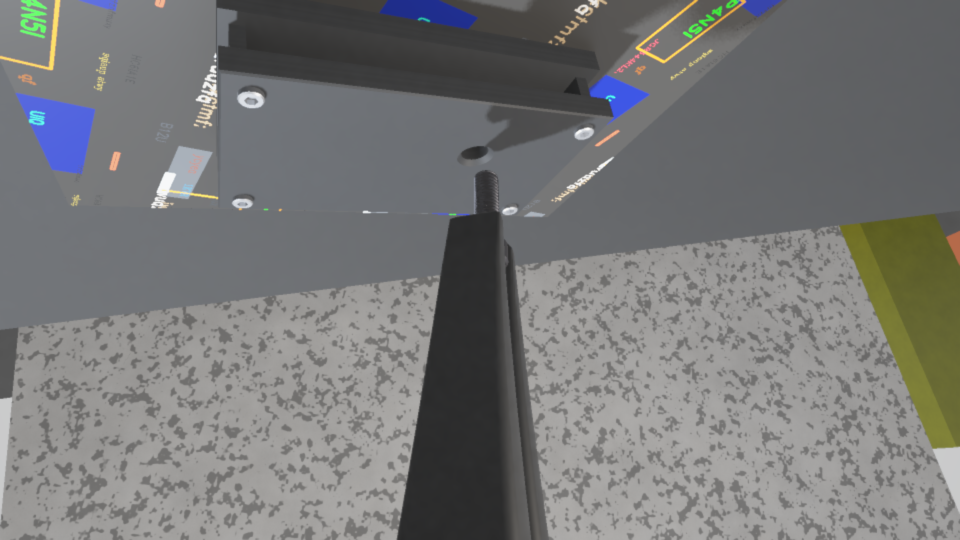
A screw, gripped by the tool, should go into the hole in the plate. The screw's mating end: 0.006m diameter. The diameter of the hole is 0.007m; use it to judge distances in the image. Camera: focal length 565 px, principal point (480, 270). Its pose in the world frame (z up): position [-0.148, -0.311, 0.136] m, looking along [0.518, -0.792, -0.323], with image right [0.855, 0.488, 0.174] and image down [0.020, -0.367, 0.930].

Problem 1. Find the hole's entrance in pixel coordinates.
(475, 156)

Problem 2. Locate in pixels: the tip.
(486, 177)

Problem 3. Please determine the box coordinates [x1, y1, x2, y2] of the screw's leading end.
[474, 169, 498, 186]

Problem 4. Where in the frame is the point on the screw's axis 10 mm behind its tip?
(486, 210)

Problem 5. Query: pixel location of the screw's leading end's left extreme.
(474, 179)

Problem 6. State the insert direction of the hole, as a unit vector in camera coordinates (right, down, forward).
[-0.17, -0.93, 0.32]

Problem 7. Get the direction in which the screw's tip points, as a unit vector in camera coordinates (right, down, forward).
[0.00, -0.84, 0.55]

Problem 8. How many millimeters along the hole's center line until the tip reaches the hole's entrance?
7.5 mm

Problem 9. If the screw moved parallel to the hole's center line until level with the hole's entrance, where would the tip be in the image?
(480, 151)

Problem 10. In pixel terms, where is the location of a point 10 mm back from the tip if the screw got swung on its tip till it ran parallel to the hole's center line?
(493, 215)

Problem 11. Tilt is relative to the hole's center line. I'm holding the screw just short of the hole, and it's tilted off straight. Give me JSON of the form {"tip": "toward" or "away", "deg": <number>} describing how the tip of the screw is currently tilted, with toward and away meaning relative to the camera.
{"tip": "away", "deg": 15}

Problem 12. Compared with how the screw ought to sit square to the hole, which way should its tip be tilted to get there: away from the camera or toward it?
Toward it

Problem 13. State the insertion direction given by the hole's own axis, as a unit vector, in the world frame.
[0.00, 0.00, -1.00]

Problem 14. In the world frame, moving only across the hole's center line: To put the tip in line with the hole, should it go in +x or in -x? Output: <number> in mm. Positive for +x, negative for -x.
-0.1

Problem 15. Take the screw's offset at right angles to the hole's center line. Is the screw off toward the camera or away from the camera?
toward the camera

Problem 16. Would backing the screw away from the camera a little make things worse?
No

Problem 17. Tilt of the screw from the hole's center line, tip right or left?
Right

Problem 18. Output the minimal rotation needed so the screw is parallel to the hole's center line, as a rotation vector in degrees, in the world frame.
[7, 15, 0]
